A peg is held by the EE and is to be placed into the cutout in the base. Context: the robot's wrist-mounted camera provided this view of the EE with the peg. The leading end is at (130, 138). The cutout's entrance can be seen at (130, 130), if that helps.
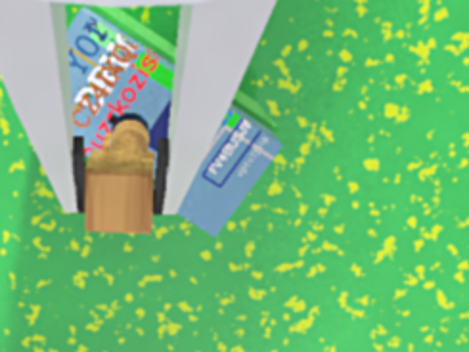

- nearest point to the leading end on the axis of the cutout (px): (129, 138)
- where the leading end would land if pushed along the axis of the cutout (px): (131, 131)

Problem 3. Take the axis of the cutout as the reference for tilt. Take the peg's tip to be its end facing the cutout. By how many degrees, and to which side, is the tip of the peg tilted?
2° to the right

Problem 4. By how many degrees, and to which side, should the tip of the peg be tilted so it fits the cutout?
2° to the left
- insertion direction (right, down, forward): [0.03, -0.34, 0.94]

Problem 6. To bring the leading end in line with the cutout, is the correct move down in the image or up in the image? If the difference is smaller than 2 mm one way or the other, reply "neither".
neither

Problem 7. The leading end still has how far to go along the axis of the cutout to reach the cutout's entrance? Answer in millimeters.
Unclear when looking along the axis: probably 0 to 18 mm. A look from the side would settle it.

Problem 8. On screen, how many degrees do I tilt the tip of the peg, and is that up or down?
3°, down

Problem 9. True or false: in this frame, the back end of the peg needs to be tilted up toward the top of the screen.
True
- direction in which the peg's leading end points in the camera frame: [0.06, -0.40, 0.92]
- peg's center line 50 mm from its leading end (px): (118, 203)

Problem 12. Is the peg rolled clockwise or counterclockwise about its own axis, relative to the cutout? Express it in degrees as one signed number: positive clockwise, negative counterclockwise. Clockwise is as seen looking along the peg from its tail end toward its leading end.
-32

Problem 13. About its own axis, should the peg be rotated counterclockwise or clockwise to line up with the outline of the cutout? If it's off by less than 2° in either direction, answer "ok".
clockwise
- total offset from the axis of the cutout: 0.2 mm
